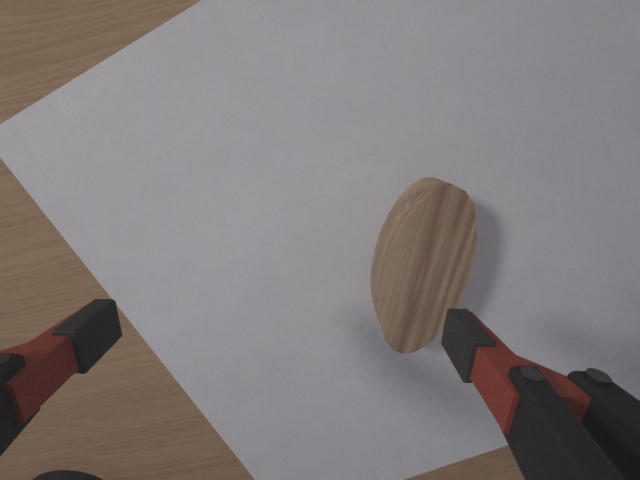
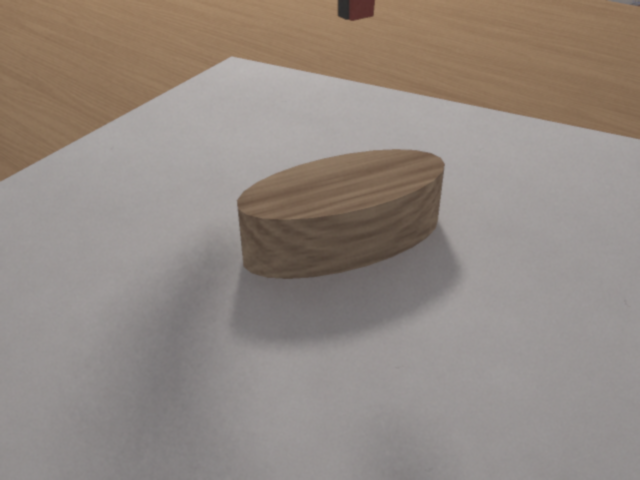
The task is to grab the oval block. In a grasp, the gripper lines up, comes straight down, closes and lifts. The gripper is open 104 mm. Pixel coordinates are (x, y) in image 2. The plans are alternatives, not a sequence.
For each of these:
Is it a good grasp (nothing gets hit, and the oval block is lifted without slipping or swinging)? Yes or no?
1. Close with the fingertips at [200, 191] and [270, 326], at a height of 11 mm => No
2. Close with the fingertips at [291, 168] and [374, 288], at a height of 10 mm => Yes
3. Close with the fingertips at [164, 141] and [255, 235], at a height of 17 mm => No
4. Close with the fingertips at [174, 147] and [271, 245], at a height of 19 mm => No
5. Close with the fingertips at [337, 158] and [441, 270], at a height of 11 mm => Yes
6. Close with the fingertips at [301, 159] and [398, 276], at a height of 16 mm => Yes
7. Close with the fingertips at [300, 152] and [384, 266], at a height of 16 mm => Yes
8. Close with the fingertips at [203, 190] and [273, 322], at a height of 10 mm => No
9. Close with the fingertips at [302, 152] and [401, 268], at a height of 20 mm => Yes
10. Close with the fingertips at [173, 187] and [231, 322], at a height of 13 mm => No
